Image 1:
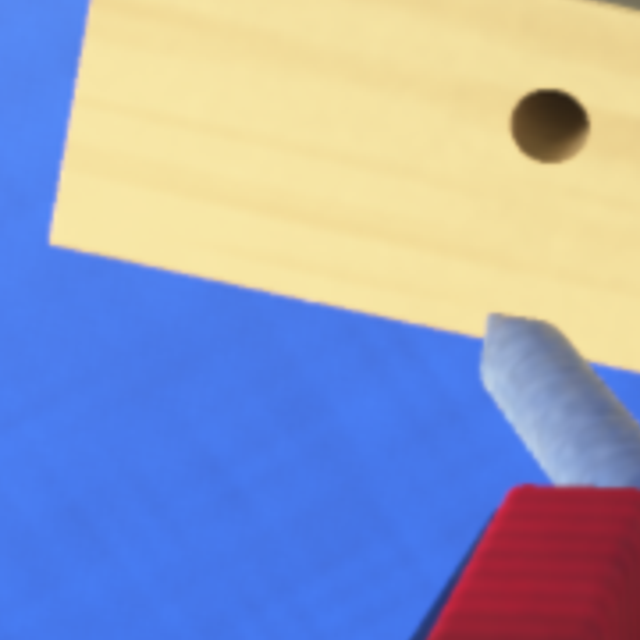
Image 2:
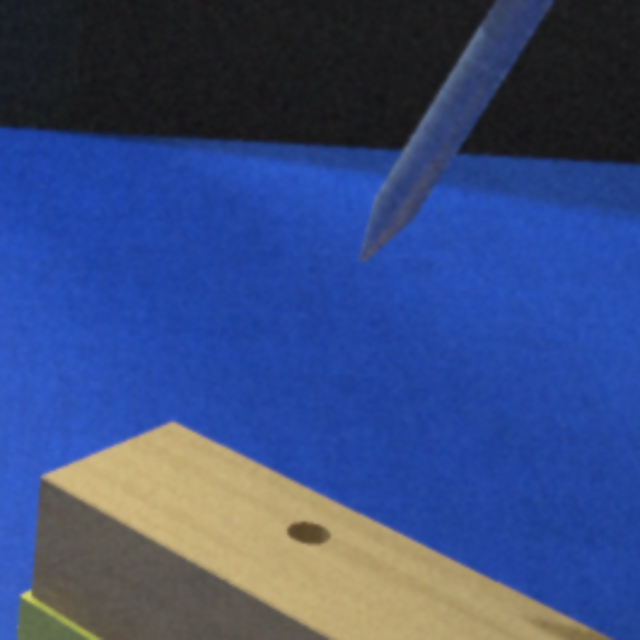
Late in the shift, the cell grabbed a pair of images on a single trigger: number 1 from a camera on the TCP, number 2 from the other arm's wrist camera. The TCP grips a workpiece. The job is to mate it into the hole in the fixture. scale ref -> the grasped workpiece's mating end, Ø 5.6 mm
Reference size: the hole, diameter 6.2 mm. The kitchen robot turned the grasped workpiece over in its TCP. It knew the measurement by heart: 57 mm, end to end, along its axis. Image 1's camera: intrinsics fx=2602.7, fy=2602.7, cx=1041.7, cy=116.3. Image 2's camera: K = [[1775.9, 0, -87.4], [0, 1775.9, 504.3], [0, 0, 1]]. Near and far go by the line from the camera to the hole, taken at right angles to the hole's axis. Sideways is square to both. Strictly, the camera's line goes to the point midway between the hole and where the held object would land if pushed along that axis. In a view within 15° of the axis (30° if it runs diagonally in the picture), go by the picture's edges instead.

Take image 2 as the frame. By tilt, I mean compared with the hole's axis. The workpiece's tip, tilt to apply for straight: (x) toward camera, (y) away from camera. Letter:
x
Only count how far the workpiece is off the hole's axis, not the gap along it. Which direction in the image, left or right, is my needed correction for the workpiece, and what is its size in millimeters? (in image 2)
Left, 1 mm
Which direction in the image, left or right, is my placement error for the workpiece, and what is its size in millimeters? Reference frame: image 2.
Right, 1 mm
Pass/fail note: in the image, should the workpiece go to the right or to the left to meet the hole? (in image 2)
To the left
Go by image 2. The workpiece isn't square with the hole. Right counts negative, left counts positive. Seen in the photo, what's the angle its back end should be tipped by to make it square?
20°
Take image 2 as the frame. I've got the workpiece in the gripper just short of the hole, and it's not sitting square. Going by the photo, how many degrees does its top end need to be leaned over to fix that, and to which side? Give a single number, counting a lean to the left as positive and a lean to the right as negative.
20°
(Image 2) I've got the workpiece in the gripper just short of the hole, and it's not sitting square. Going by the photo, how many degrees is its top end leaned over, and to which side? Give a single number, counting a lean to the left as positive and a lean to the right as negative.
-20°
